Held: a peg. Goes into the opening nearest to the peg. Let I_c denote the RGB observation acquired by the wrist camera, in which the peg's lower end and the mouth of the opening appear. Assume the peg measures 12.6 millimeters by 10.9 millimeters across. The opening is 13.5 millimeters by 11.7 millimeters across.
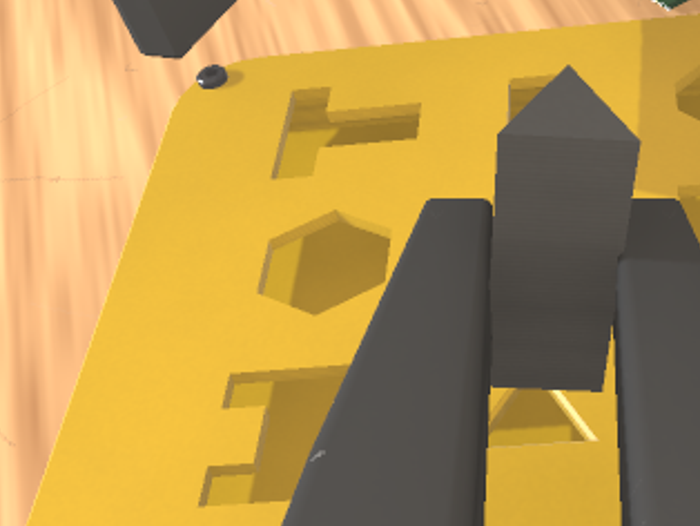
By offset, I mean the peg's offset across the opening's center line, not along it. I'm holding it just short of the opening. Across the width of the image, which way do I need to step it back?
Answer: To the left.

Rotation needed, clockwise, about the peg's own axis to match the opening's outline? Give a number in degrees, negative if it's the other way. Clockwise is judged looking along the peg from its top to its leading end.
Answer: 0

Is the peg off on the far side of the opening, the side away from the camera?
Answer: No

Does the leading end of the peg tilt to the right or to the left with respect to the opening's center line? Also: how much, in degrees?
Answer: Left, 11°

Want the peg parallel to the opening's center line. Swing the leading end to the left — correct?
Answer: No
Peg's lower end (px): (543,363)
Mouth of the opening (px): (531,414)
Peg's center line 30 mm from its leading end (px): (565,150)
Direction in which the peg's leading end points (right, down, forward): [-0.07, 0.73, 0.68]
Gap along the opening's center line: 10 mm
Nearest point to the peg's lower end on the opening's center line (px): (518,357)
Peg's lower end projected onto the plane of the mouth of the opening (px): (554,420)
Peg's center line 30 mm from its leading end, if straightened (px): (503,154)
